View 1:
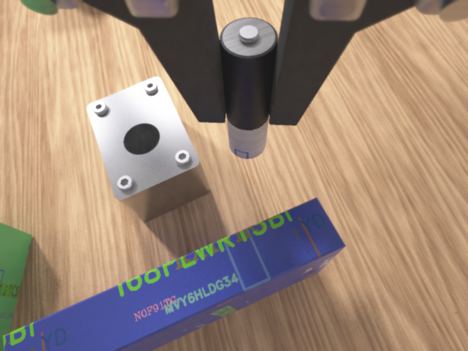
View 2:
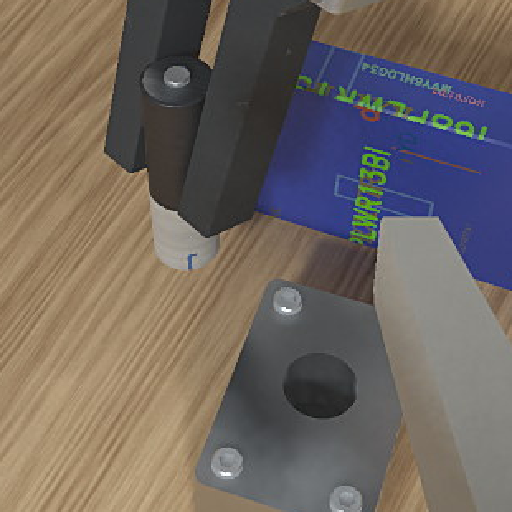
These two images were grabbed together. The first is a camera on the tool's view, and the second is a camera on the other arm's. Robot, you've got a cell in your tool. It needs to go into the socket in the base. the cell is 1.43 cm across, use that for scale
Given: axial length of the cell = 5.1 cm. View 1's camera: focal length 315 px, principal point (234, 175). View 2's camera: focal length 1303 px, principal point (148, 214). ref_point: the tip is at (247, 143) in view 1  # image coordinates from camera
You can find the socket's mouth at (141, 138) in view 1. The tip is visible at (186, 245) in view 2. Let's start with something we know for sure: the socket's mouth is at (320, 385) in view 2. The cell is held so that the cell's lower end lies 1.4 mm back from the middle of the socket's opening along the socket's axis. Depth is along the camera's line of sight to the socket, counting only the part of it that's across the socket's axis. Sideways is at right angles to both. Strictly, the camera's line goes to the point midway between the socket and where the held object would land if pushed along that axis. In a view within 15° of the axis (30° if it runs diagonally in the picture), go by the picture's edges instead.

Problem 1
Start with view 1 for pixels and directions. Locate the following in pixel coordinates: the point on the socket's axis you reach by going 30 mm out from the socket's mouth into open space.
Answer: (109, 89)

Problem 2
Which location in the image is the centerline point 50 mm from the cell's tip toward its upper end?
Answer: (248, 36)

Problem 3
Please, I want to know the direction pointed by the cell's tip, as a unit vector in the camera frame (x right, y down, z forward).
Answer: [0.03, 0.43, 0.90]

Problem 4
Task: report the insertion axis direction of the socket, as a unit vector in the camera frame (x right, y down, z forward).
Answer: [0.08, 0.43, 0.90]

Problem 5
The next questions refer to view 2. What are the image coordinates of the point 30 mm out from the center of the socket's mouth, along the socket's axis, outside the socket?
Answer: (333, 302)

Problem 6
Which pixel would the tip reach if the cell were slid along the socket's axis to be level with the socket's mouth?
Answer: (186, 248)

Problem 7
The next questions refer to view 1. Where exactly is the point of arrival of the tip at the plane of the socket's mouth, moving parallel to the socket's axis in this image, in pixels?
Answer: (247, 145)

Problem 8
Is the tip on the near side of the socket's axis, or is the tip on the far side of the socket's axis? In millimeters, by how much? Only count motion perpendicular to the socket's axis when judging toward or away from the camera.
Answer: near side, 20 mm

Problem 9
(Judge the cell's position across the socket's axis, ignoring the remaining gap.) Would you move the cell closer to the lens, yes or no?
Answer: No

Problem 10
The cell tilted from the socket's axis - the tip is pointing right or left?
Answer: left

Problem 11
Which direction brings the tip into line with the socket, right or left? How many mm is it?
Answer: left, 38 mm

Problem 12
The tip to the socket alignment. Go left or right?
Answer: left

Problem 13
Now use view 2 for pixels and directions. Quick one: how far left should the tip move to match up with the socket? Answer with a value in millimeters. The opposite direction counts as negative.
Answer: -30
